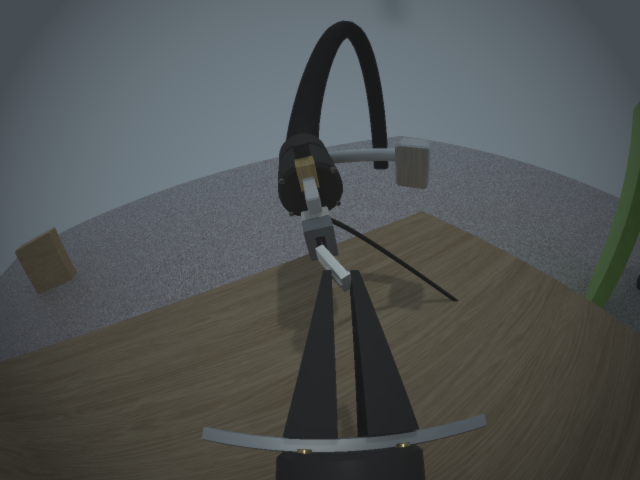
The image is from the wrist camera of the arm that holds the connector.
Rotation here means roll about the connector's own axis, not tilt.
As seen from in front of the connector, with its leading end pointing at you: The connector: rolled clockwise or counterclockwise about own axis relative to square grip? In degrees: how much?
12° clockwise

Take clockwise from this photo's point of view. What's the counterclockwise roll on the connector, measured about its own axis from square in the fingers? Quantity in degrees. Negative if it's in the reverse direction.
12

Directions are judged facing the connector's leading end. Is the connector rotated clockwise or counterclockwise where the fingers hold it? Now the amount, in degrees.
12° clockwise
